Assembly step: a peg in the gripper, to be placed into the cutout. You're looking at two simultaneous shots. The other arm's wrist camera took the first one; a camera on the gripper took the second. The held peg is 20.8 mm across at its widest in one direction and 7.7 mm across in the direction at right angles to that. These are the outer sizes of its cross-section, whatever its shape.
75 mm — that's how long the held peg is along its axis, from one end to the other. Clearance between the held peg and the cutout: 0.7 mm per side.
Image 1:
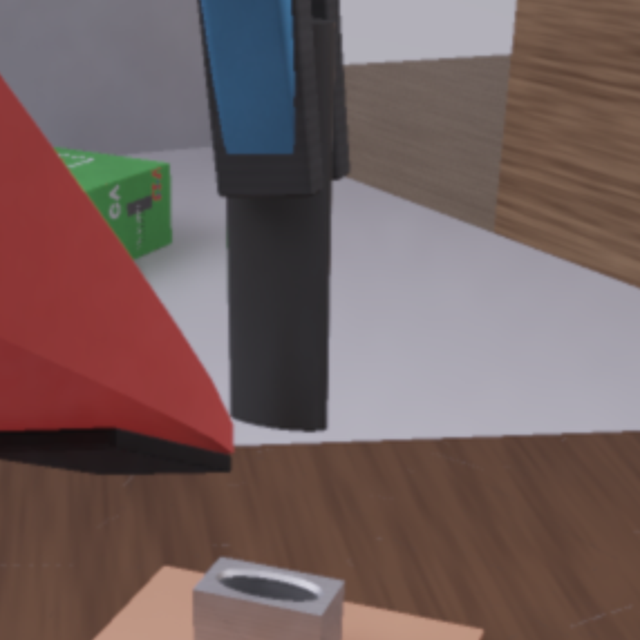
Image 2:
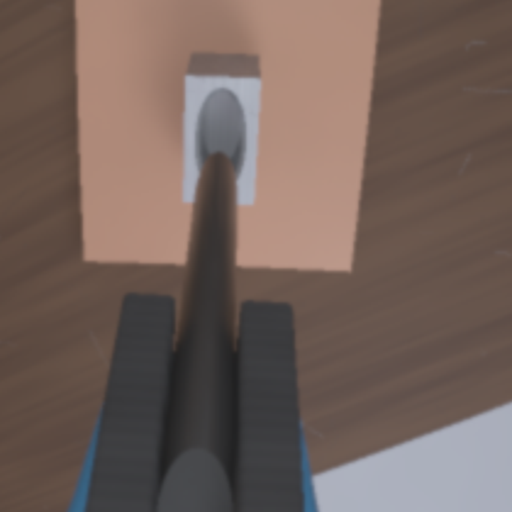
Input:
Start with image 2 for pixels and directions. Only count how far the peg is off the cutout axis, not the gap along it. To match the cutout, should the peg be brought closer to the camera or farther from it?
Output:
Farther
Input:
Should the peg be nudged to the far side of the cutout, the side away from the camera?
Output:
Yes
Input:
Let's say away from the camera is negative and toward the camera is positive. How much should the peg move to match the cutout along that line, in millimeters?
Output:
-1 mm
